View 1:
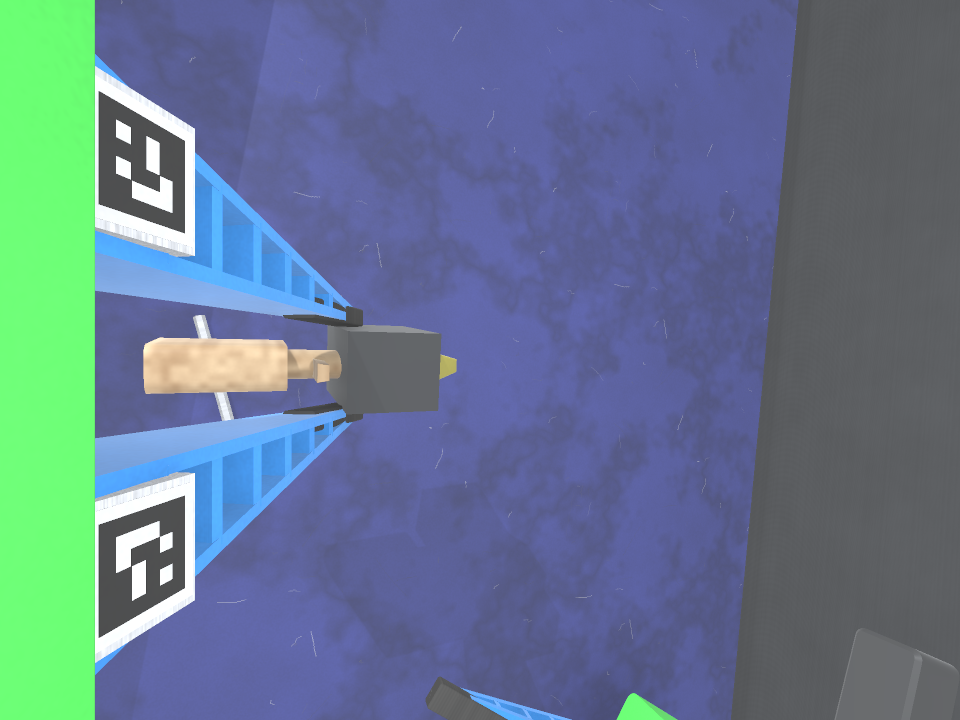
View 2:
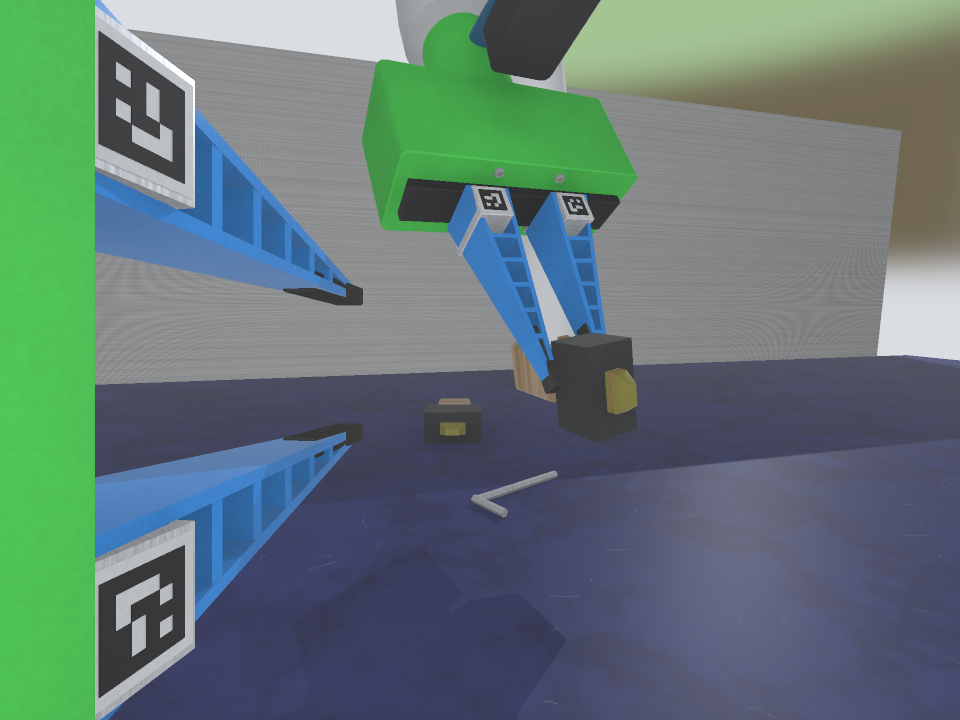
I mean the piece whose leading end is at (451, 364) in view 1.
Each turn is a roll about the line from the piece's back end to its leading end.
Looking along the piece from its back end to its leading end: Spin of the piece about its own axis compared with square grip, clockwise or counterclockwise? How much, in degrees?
7° clockwise

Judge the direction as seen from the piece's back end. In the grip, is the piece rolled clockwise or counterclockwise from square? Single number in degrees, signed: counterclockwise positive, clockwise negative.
-7

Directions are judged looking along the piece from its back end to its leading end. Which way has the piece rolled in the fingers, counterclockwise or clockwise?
Clockwise
